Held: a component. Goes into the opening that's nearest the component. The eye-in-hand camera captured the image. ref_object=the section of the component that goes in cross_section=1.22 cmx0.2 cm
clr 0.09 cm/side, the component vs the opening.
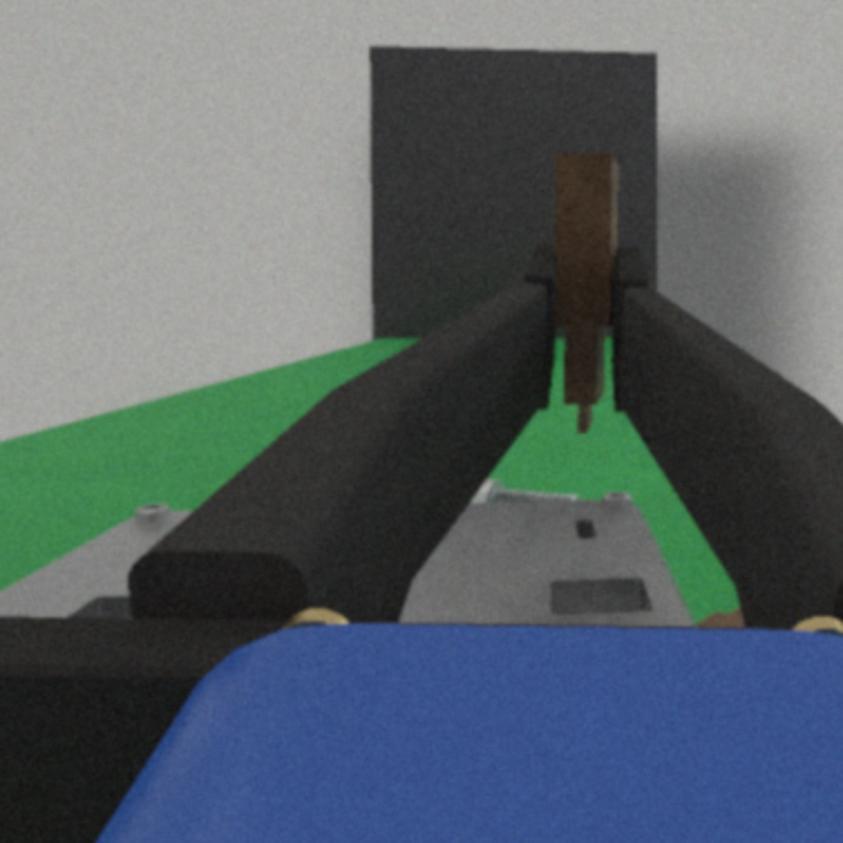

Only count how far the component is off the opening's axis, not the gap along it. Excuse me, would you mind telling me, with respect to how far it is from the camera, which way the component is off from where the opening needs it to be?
Too far from the camera
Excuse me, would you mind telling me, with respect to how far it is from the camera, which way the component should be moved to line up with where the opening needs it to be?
Nearer the camera
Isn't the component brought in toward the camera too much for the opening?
No
